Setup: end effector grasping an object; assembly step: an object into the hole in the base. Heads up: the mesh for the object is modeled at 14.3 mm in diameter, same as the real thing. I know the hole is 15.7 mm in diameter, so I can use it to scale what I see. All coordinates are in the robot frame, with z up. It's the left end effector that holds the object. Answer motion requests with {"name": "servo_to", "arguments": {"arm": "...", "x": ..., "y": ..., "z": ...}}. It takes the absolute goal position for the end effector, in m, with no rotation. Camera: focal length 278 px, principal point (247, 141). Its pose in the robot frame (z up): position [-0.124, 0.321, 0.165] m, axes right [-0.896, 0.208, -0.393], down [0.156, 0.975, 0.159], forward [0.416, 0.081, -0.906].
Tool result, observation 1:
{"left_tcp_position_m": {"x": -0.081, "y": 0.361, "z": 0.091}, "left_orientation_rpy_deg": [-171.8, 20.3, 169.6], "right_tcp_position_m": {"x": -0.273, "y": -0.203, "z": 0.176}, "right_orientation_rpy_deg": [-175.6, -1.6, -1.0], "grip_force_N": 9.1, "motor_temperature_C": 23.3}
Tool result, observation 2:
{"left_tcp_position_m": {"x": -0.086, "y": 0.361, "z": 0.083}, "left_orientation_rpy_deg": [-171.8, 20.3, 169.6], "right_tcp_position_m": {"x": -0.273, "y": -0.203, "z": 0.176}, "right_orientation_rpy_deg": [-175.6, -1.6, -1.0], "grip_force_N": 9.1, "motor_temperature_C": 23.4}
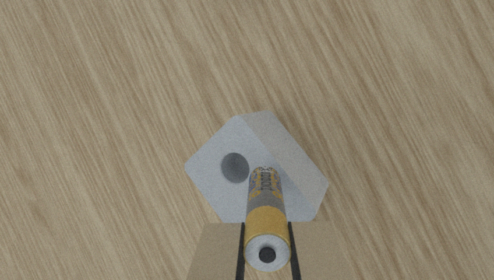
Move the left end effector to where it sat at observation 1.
{"name": "servo_to", "arguments": {"arm": "left", "x": -0.081, "y": 0.361, "z": 0.091}}

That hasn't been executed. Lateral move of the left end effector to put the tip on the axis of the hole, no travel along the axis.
{"name": "servo_to", "arguments": {"arm": "left", "x": -0.070, "y": 0.355, "z": 0.083}}

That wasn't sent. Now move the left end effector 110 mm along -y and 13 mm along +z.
{"name": "servo_to", "arguments": {"arm": "left", "x": -0.086, "y": 0.251, "z": 0.096}}
